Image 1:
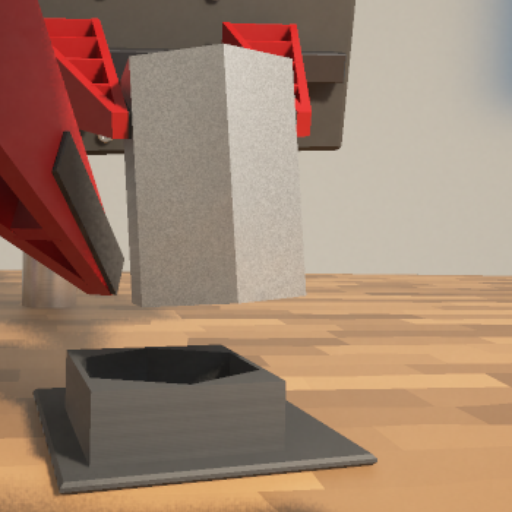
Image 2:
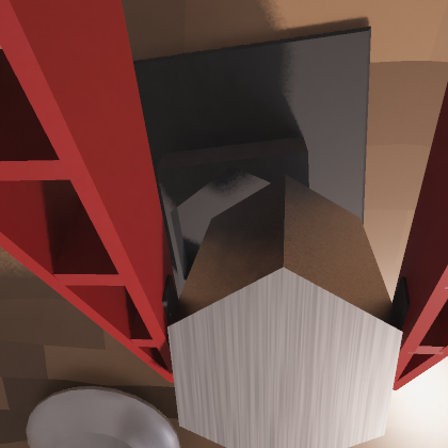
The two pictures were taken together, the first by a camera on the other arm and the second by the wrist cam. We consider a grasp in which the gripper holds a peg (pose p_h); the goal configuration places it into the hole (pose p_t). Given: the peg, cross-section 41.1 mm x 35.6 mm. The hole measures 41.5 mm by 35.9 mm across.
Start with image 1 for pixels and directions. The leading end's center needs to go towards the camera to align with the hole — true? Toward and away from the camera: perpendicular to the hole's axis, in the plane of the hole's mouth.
yes

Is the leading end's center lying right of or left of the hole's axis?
right

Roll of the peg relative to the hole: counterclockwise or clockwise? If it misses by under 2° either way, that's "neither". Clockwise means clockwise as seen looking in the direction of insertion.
clockwise

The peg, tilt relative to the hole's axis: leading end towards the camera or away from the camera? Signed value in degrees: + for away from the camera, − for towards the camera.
-4

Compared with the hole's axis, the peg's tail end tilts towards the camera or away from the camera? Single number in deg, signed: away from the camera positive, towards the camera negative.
4

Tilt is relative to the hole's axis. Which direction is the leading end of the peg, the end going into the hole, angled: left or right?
right

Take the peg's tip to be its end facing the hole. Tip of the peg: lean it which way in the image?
Left
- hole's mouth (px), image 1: (166, 364)
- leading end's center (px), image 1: (216, 299)
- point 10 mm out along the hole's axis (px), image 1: (167, 318)
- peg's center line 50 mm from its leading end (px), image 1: (204, 79)
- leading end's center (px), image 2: (283, 258)
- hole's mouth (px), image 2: (240, 240)
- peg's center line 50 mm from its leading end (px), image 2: (280, 375)
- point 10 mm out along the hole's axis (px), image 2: (239, 257)
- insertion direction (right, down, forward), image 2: [0.04, -0.60, 0.80]
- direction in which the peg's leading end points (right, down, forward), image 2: [0.11, -0.54, 0.84]
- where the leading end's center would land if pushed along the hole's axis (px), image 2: (280, 234)
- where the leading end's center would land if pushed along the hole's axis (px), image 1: (214, 361)

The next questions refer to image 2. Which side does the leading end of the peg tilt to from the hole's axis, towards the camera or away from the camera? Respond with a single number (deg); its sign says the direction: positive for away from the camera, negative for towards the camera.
4

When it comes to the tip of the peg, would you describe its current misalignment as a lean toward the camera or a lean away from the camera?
Away
